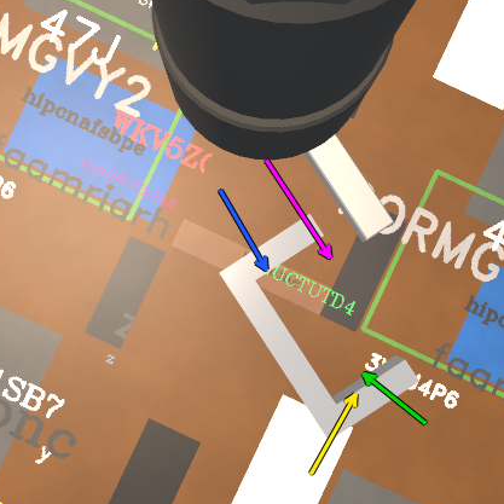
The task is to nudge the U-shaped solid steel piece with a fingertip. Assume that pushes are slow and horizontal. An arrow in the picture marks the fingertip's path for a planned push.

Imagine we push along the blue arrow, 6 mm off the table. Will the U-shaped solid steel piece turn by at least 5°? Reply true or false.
false
